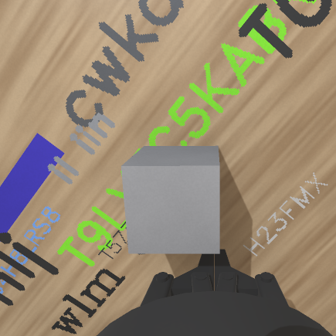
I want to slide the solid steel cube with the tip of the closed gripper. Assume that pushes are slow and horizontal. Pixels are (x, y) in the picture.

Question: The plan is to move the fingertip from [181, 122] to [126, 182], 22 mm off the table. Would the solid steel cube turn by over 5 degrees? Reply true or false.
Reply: true
